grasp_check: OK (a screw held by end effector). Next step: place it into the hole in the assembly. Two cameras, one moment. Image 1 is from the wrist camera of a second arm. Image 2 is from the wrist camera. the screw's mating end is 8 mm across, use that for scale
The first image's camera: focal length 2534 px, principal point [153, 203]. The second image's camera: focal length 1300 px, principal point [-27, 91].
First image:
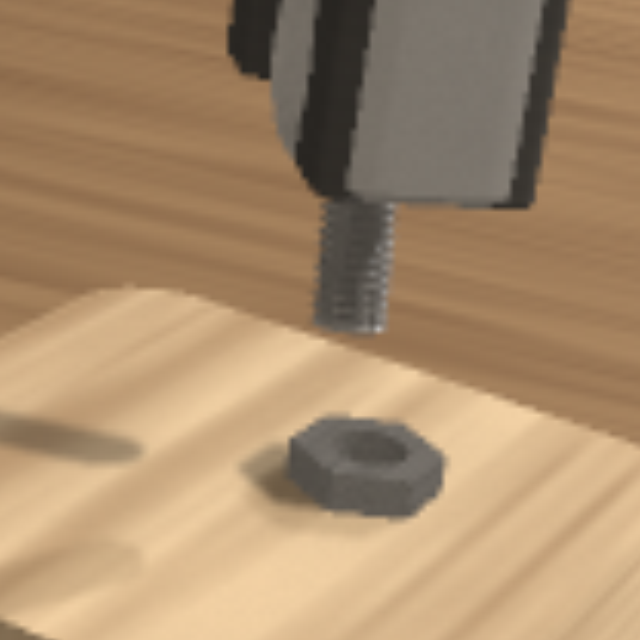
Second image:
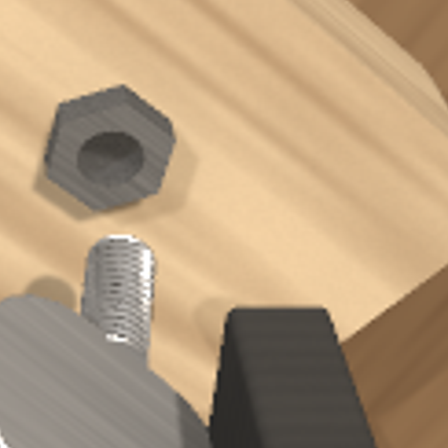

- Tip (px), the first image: [347, 325]
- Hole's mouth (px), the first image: [368, 447]
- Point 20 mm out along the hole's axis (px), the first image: [397, 269]
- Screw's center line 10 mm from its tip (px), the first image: [357, 229]
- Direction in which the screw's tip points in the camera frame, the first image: [-0.08, 0.98, 0.18]
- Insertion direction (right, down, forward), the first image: [-0.12, 0.93, 0.34]
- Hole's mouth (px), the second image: [110, 159]
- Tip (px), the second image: [121, 259]
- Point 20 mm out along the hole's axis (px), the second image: [129, 266]
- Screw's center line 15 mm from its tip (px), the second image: [112, 350]
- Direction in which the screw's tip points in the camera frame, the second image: [0.16, -0.54, 0.83]
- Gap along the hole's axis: 13.7 mm
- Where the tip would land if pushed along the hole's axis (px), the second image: [109, 187]
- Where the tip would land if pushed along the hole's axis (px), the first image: [328, 446]
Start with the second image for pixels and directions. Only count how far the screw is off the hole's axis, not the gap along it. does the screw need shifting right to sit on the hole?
yes
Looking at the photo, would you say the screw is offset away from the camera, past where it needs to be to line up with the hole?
Yes
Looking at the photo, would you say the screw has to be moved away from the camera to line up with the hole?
No
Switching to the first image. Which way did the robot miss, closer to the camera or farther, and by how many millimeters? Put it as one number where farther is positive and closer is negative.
-1.4 mm
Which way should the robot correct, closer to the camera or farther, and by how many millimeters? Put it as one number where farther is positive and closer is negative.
+1.4 mm
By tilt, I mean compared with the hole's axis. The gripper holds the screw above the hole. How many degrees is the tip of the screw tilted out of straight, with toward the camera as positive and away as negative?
+10°
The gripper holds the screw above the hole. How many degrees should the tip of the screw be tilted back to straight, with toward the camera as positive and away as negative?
-10°
